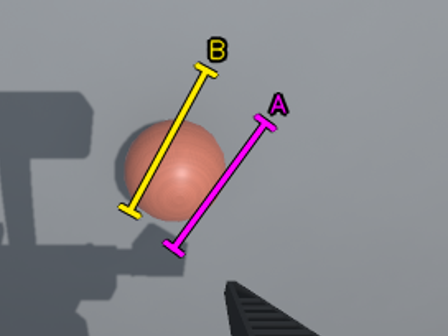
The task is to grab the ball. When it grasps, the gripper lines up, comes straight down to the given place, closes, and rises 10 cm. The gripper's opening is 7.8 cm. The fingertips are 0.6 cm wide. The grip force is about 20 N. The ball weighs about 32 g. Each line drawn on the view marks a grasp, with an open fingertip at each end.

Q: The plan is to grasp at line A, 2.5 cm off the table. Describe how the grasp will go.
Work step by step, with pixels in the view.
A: Open fingertips: (173, 248) and (265, 122)
Way in: clear.
The fingers overlap it by 1.1 cm from their tips.
They meet a corner or a slope.
That's too steep for friction to hold.
Answer: It slips out as the fingers close.
